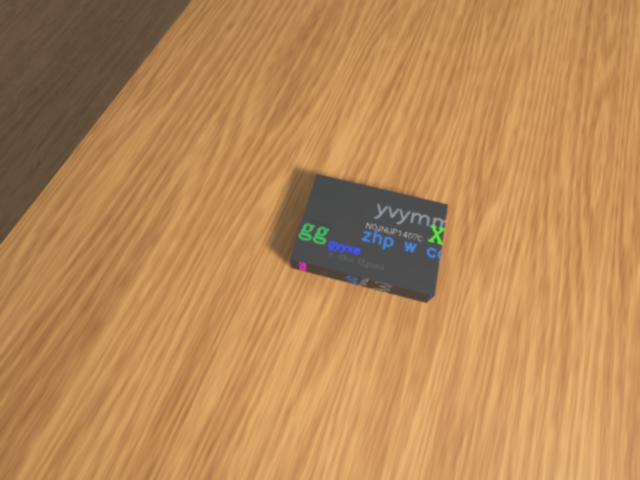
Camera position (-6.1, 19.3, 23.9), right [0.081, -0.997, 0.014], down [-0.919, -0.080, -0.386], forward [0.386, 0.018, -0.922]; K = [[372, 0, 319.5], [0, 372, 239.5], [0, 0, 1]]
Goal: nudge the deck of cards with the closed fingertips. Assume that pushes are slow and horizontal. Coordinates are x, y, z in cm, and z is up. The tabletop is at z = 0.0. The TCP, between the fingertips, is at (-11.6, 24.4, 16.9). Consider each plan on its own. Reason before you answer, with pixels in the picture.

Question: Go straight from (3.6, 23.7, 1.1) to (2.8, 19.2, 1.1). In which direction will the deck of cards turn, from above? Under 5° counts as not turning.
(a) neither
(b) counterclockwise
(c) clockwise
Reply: Center of mass: (369, 236)
Path: (262, 231) to (328, 248)
Looking along the push, its line passes 1.7 cm right of the center of mass.
Pushing on the right turns it counterclockwise.
Answer: b

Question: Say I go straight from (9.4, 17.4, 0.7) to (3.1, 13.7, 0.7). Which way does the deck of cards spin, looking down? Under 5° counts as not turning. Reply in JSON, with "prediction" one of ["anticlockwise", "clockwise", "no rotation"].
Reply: Center of mass: (369, 236)
Path: (358, 168) to (410, 253)
Looking along the push, its line passes 1.9 cm left of the center of mass.
Pushing on the left turns it clockwise.
Answer: {"prediction": "clockwise"}
